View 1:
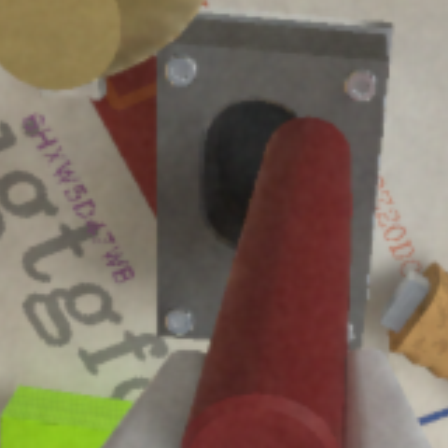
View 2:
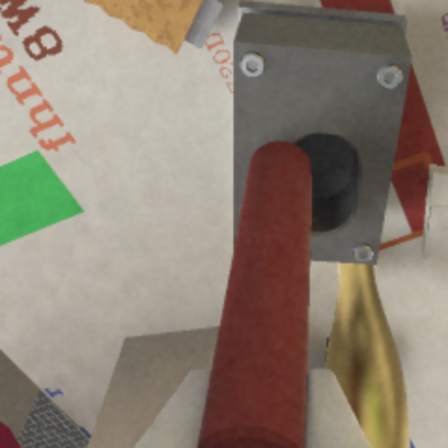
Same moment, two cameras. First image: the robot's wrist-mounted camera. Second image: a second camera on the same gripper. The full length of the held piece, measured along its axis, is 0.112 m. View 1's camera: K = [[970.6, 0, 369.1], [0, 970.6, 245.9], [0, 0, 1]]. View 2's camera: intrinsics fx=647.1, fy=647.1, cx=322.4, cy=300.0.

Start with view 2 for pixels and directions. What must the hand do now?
Turn the held piece 5° clockwise, as seen from its back end. Shift the held piece 1.23 cm right. Then guide it straight in.

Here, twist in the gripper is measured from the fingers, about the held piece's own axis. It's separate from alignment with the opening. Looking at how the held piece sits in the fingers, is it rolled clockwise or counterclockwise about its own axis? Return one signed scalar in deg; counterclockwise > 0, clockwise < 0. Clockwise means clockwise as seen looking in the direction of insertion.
0
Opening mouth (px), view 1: [255, 178]
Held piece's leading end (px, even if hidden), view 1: [309, 182]
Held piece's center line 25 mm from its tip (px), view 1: [303, 225]
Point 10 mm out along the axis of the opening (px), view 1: [250, 194]
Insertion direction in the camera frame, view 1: [0.00, -0.41, 0.91]
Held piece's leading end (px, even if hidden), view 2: [281, 185]
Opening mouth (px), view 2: [320, 187]
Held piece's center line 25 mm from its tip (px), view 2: [277, 227]
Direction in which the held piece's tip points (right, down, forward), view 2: [0.00, -0.63, 0.78]
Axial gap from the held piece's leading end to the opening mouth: 0.02 cm
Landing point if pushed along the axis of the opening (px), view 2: [281, 184]
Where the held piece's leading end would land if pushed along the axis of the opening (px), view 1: [309, 181]
